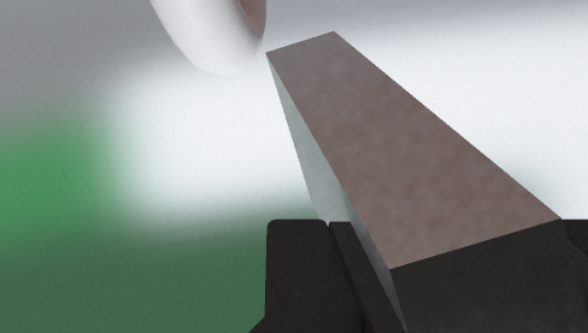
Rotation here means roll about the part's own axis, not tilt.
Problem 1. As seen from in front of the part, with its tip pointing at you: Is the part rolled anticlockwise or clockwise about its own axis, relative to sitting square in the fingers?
Clockwise
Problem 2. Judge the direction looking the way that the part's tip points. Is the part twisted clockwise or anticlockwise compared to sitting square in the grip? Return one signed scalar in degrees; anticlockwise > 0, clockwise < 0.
18
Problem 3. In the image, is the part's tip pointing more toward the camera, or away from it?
Away
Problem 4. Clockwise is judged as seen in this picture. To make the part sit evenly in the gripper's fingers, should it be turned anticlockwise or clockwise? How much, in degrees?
Clockwise, 18°
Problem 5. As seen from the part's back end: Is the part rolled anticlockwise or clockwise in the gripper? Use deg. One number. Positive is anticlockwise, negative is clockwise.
18
